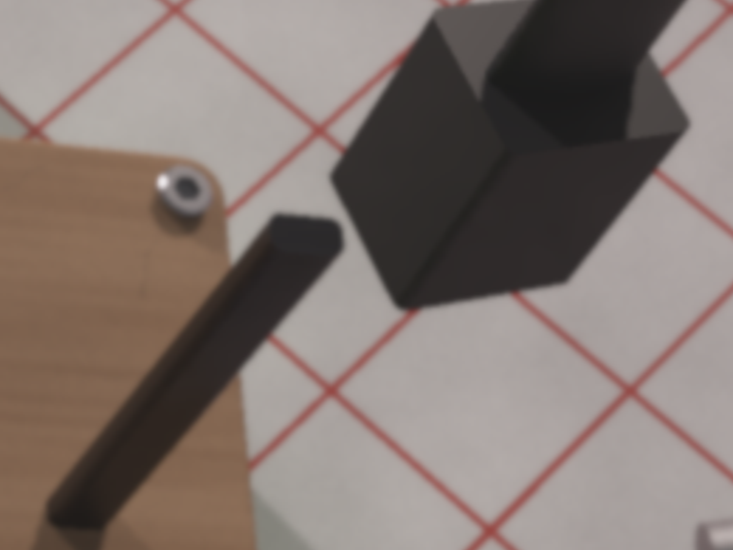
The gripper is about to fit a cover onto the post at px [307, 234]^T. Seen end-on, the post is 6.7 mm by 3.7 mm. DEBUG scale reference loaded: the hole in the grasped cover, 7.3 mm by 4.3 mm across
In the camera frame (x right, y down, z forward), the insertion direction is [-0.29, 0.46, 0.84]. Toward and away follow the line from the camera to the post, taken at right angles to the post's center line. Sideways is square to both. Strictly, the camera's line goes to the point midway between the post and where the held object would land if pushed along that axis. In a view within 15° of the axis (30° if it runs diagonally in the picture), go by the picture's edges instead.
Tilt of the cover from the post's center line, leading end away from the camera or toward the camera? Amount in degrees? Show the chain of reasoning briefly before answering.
Leading end at (447, 229)
20 mm back along its center line: (566, 63)
If it were straight, that would be at (568, 97)
The difference has a component of 26.8 px away from the camera
At about 10.99 px/mm, that's 26.8 / 10.99 = 2.4 mm
Its tail end leans asin(2.4 / 20) = 7° that way, so its leading end points toward the camera
Answer: toward, 7°

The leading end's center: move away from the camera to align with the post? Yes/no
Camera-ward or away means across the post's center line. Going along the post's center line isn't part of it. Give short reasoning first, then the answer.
Leading end at (447, 229), post at (307, 234)
Gap along the axis ≈ 23.3 mm
Pushed straight on, it lands at (329, 358)
Its miss has a component of 79.8 px toward the camera
Scale that way ≈ 9.95 px/mm
Offset = 79.8 / 9.95 = 8.0 mm
Answer: yes

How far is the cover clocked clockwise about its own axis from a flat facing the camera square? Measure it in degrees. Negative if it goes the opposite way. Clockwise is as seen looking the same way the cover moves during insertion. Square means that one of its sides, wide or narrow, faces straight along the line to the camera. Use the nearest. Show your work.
Across its leading end, its midline runs from (411, 160) to (485, 300)
Square to the camera, that would run from (376, 179) to (519, 279)
So it's rolled about 36° clockwise
Answer: 36

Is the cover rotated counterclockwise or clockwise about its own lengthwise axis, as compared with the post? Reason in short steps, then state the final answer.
Across its leading end, its midline runs from (411, 160) to (485, 300)
Matched to the post, that would run from (432, 160) to (463, 301)
So it's rolled about 16° counterclockwise
Answer: counterclockwise

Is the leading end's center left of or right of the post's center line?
right

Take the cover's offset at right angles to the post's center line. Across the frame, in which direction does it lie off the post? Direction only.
right

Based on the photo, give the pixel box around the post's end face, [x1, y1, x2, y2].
[267, 210, 346, 257]

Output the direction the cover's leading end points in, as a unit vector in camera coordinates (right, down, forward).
[-0.30, 0.58, 0.76]

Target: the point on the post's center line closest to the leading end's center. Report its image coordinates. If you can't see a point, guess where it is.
(420, 96)

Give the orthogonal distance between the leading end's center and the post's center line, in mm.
11.4 mm
